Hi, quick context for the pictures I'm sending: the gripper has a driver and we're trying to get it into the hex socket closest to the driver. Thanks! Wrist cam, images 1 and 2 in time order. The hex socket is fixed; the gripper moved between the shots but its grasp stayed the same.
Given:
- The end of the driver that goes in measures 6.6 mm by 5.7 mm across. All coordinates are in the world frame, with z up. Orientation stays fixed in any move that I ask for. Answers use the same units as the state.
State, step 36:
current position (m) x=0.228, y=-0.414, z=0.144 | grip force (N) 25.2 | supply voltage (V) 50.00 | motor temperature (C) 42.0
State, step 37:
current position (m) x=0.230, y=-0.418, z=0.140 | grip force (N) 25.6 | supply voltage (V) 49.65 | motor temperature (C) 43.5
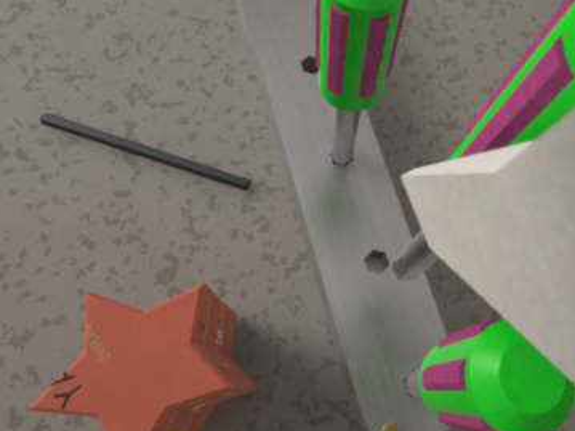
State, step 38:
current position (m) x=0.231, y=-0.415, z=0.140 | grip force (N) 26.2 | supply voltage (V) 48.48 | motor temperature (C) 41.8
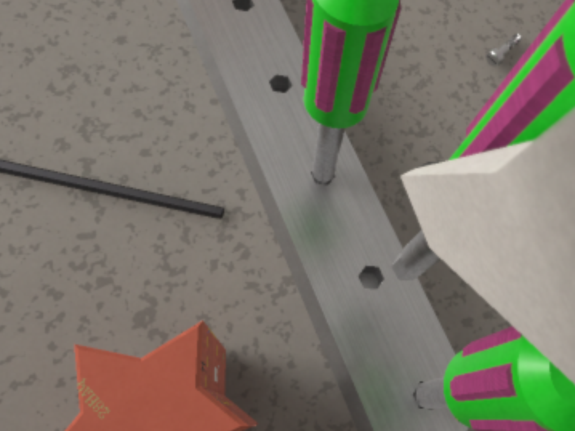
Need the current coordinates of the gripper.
x=0.231, y=-0.415, z=0.140
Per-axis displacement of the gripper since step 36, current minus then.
x=0.003, y=-0.001, z=-0.004
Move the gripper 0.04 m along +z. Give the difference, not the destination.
x=0.000, y=0.000, z=0.040
